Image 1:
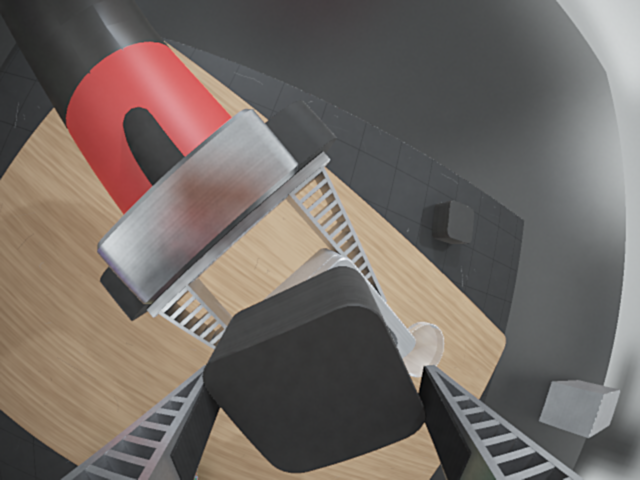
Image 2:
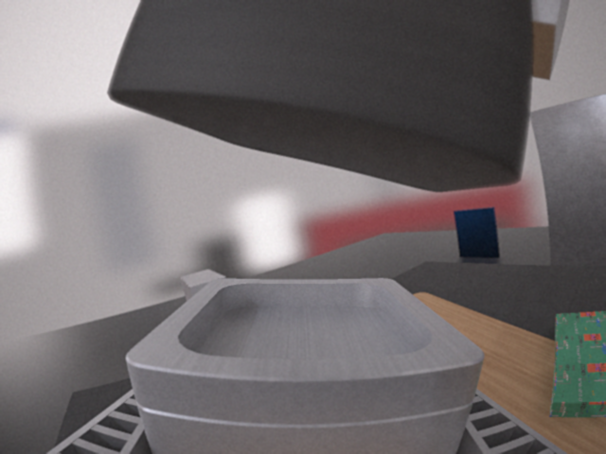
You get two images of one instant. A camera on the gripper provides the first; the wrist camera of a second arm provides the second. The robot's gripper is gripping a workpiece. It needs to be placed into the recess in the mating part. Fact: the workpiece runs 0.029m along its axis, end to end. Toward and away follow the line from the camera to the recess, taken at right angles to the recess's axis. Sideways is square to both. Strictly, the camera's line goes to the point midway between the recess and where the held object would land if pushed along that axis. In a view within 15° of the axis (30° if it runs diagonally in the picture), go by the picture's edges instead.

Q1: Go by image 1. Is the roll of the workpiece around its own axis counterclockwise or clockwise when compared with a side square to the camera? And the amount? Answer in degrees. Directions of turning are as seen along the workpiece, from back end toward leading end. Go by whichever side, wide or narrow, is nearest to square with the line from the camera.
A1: 25.7° counterclockwise
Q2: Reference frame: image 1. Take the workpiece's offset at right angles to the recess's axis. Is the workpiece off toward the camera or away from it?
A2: toward
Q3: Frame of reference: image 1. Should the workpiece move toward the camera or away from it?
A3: away
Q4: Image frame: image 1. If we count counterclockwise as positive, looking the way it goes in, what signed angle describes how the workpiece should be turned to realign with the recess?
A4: 13.0°
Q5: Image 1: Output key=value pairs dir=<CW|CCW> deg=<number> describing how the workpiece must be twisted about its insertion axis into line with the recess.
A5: dir=CCW deg=13.0
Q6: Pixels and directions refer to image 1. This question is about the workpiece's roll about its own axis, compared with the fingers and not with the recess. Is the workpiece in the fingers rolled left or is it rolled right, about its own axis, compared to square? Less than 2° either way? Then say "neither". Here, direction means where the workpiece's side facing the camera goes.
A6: left
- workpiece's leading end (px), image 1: (318, 350)
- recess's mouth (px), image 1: (335, 349)
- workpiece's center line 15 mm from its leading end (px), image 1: (318, 376)
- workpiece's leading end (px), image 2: (314, 151)
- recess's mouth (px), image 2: (304, 309)
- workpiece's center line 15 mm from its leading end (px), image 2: (336, 62)
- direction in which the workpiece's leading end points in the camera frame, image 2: [-0.23, 0.96, 0.13]
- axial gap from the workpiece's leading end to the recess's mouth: 32.8 mm
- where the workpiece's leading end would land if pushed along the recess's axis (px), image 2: (313, 356)
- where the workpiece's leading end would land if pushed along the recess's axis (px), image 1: (299, 316)
